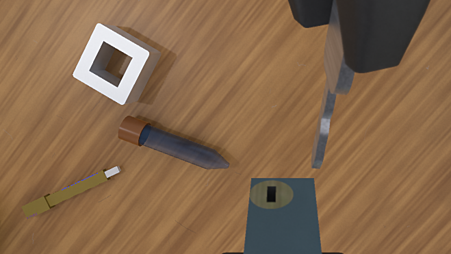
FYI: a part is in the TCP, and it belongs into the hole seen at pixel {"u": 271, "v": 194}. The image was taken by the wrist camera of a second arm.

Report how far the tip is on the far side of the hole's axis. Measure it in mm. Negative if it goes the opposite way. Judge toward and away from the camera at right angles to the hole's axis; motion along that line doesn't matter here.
0.9
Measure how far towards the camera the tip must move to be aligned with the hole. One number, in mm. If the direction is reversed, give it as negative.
0.9
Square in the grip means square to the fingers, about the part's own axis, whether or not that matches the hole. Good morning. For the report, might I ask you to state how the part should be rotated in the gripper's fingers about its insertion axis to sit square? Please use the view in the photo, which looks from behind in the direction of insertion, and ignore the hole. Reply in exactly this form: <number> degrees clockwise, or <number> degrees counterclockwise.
17 degrees counterclockwise
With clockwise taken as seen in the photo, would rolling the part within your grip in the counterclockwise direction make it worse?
No
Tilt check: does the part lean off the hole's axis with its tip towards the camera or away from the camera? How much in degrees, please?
0°
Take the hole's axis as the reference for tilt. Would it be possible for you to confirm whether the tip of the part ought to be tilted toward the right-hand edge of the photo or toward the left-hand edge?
It ought to be tilted toward the right-hand edge.
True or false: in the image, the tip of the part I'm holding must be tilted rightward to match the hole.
True
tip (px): [315, 166]
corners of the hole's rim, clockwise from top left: [267, 186], [276, 186], [275, 202], [266, 202]
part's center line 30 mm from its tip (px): [335, 70]
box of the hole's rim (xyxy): [266, 186, 276, 202]
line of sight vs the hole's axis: 51°
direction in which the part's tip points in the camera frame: [-0.13, 0.88, 0.46]
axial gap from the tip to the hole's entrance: 9.5 mm
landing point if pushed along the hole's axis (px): [314, 192]
